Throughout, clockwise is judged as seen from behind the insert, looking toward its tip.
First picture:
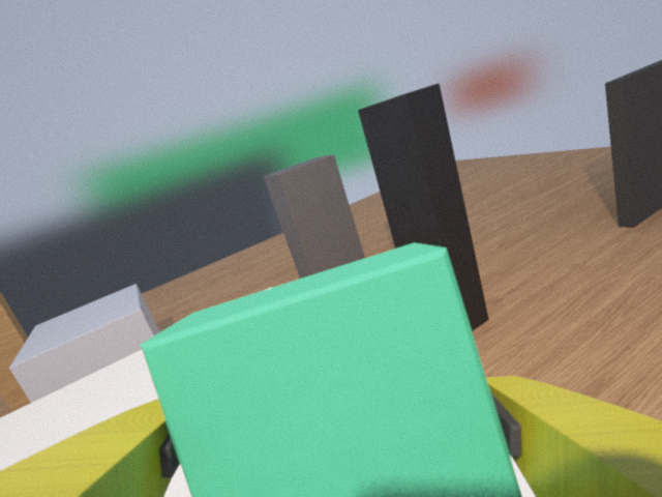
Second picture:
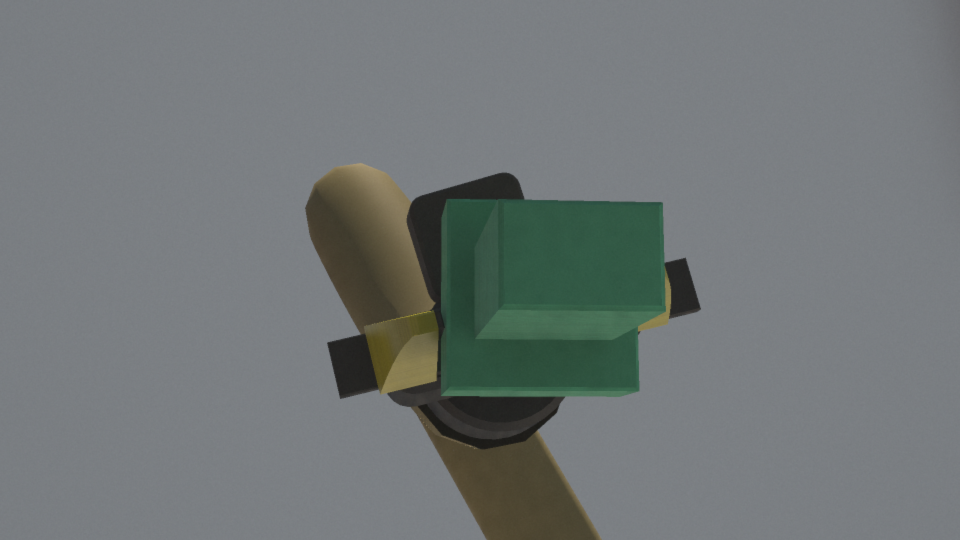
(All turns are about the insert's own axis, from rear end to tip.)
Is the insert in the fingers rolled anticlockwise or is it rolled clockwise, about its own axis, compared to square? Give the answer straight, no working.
anticlockwise
